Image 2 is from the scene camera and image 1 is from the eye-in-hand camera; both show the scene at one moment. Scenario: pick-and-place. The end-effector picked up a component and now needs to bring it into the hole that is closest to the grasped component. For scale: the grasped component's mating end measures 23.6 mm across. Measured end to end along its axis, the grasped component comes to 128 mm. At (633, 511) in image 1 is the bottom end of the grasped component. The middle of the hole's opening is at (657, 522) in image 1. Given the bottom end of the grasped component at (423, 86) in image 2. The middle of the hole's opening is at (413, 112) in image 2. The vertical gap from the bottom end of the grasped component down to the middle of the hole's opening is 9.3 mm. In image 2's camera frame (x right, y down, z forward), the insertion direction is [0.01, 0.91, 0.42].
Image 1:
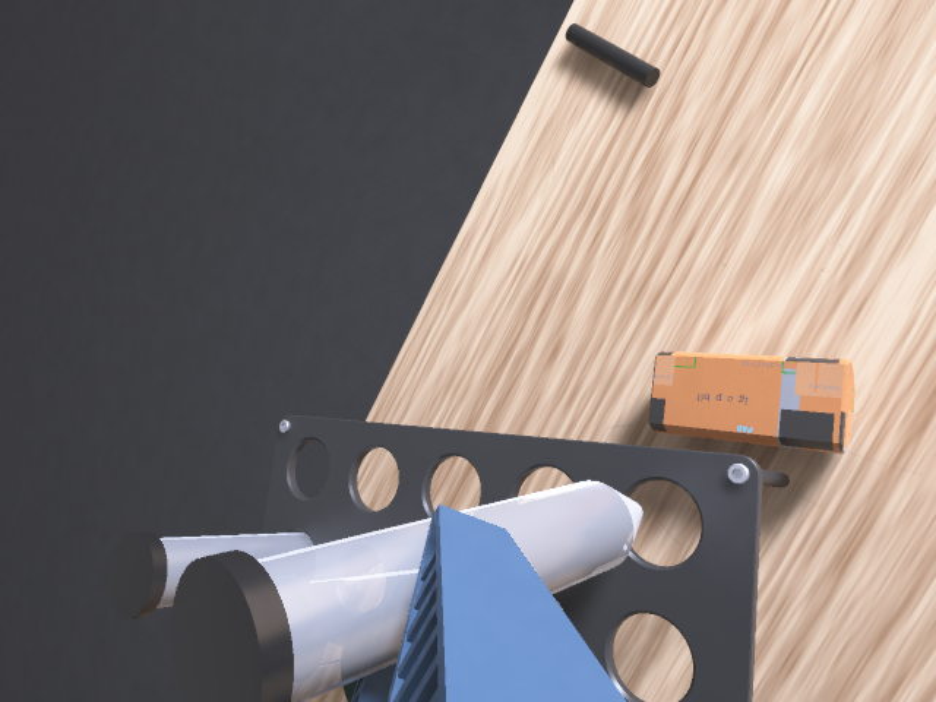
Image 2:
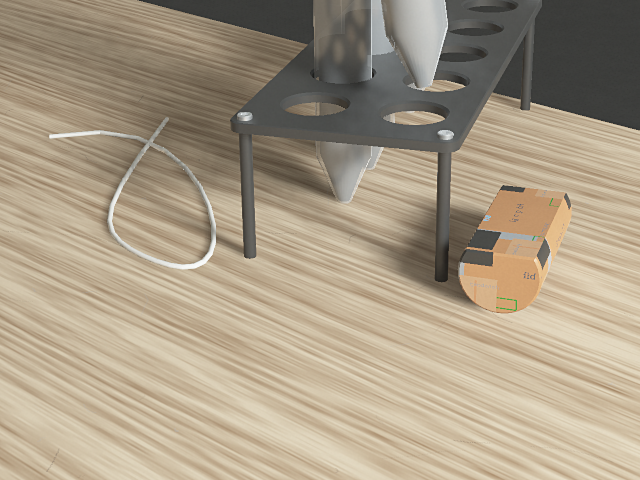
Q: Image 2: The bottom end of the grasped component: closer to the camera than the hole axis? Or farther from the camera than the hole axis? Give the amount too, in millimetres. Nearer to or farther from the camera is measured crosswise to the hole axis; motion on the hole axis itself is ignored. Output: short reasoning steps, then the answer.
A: Image 2: tip at (423, 86), hole at (413, 112)
Image 1: tip at (633, 511), hole at (657, 522)
Let g be the gap along the axis, d the offset away from image 2's camera, and s the offset to the right in image 2
s ≈ 3.5 mm
In image 2 it looks 9.9 mm out along the axis: 0.94 g + 0.34 d = 9.9
In image 1 it looks 6.4 mm out along the axis: 0.35 g + 0.94 d + 0.03 s = 6.4
Solving: g = 9.4 mm, d = 3.2 mm
Answer: farther, 3.2 mm

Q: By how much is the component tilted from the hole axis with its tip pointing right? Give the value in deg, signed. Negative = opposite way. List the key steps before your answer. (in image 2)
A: Tip at (423, 86)
30 mm back along its center line: (413, 6)
If it were straight, that would be at (425, 8)
The difference has a component of 11.7 px left
At about 2.72 px/mm, that's 11.7 / 2.72 = 4.3 mm
Its back end leans asin(4.3 / 30) = 8° that way, so its tip points right
Answer: 8

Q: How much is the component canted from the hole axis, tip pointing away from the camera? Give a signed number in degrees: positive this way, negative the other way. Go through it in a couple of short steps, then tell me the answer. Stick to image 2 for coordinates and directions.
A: If it were straight, the component would be seen about 71° from end-on
It's seen about 80° from end-on
Its back end leans 80 - 71 = 9° farther from the camera, so its tip points closer to the camera
Answer: -9

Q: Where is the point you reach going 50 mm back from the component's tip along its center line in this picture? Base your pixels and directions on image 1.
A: (528, 546)

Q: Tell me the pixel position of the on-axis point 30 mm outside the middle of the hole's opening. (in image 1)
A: (616, 524)

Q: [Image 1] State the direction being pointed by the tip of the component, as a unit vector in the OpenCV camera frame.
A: [0.67, 0.01, 0.74]

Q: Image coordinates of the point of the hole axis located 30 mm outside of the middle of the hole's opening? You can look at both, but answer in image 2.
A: (415, 35)

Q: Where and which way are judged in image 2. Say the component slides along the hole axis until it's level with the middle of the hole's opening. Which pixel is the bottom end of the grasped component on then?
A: (423, 109)

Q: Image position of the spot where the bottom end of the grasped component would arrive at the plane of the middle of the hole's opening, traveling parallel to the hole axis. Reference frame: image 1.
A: (645, 511)

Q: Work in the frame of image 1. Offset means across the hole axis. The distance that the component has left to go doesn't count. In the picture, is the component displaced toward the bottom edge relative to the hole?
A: No

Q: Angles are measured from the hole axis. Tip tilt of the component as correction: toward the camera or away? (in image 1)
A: As correction, the tip should be tilted 8° away from the camera.
